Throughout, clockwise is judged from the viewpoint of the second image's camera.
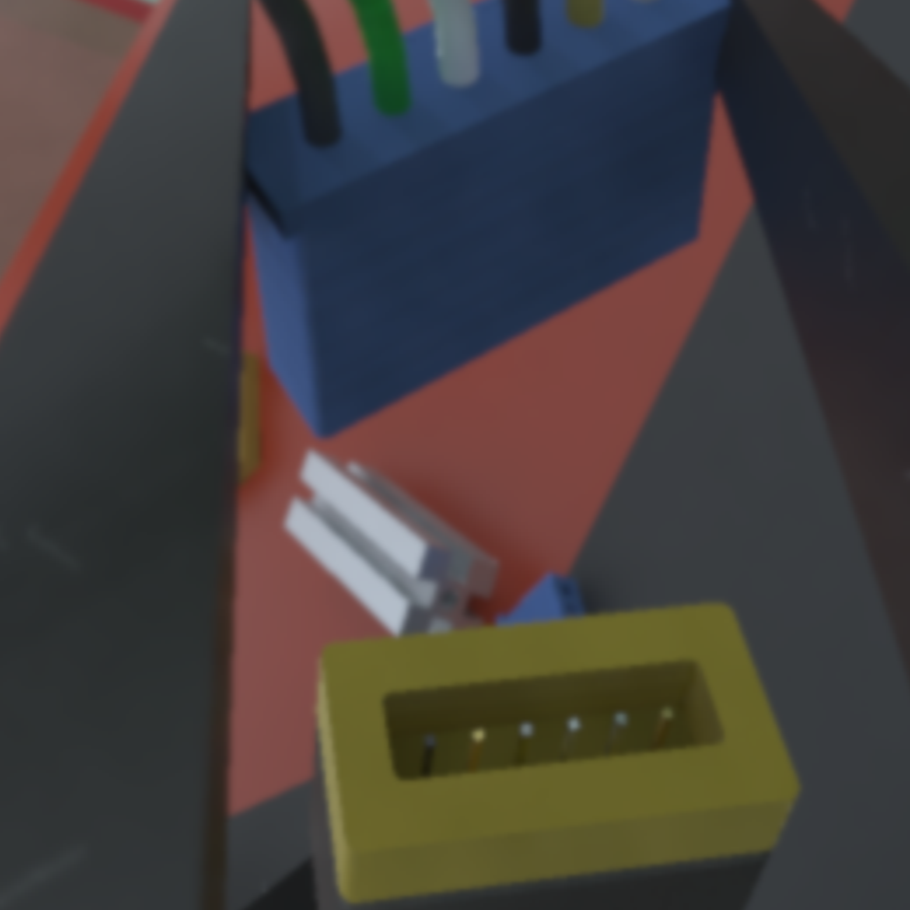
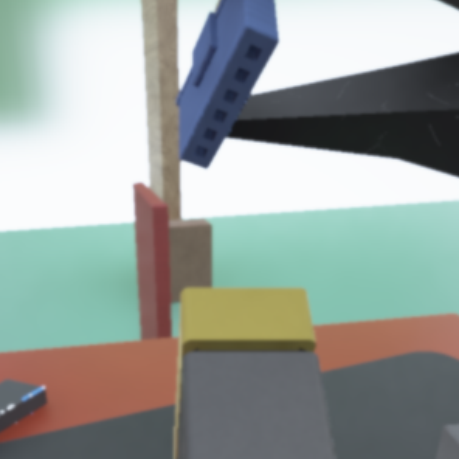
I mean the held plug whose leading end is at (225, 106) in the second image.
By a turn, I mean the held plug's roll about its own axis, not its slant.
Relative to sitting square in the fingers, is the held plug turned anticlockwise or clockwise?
Clockwise

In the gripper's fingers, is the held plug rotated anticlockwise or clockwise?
Clockwise
